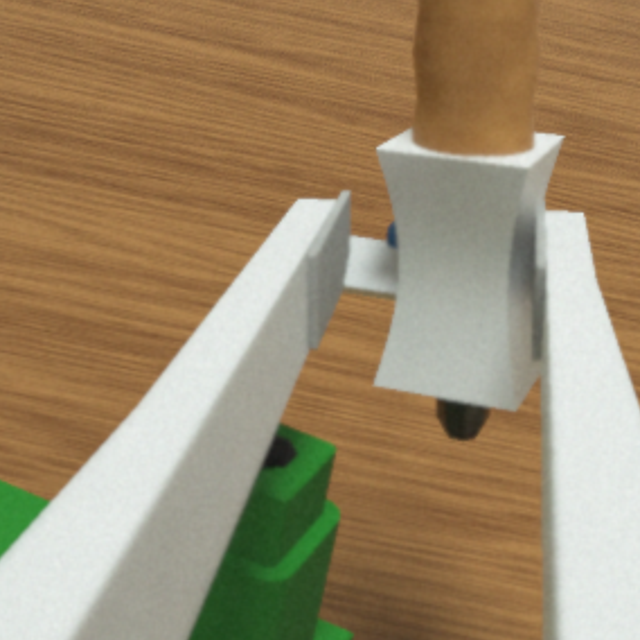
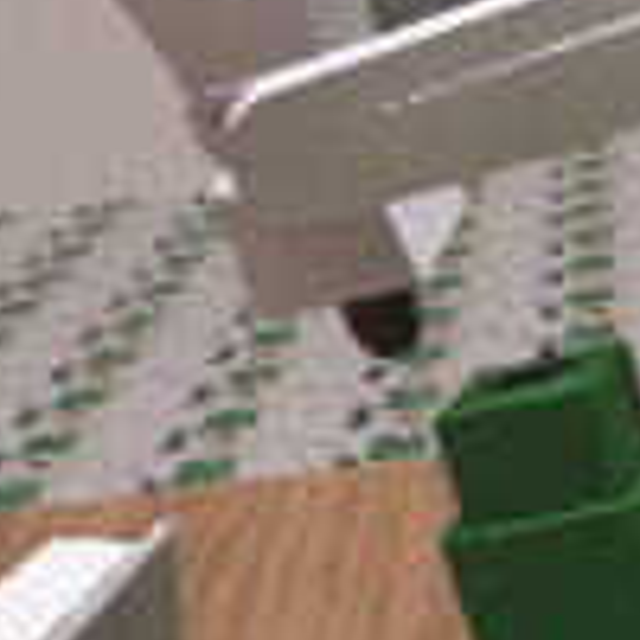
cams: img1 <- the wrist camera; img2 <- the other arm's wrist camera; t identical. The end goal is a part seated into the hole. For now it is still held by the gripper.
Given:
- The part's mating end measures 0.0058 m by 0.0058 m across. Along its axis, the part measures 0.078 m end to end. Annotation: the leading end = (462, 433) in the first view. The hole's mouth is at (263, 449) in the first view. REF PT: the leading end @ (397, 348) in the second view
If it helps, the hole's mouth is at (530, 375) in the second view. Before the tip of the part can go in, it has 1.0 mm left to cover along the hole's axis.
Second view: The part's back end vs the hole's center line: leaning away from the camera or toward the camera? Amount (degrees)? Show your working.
If it were straight, the part would be seen about 80° from end-on
It's seen about 70° from end-on
Its back end leans 80 - 70 = 10° toward the camera, so its leading end points away from the camera
Final answer: toward, 10°
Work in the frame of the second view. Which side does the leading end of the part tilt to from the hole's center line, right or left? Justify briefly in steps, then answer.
Leading end at (397, 348)
20 mm back along its center line: (306, 117)
If it were straight, that would be at (319, 104)
The difference has a component of 14.9 px left
At about 13.06 px/mm, that's 14.9 / 13.06 = 1.1 mm
Its back end leans asin(1.1 / 20) = 3° that way, so its leading end points right
Final answer: right
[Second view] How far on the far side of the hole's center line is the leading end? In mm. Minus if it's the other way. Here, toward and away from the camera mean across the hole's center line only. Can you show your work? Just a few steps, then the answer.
The second view: leading end at (397, 348), hole at (530, 375)
The first view: leading end at (462, 433), hole at (263, 449)
Let g be the gap along the axis, d the offset away from the second view's camera, and s the offset to the right in the second view
s ≈ -9.0 mm
In the second view it looks 5.1 mm out along the axis: 0.98 g + 0.19 d = 5.1
In the first view it looks 22.3 mm across the axis (right is positive): 1.0 d - 0.04 s = 22.3
Solving: g = 1.0 mm, d = 21.9 mm
Final answer: 21.9
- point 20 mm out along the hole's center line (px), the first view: (294, 283)
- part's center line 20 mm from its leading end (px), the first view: (468, 272)
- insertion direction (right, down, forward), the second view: [0.26, 0.92, 0.30]
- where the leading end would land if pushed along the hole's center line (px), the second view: (401, 360)
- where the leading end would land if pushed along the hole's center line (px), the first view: (460, 440)
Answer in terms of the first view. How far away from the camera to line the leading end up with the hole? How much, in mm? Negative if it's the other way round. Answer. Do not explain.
-10.2
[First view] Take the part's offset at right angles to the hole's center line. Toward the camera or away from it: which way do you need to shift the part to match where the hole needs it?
Toward
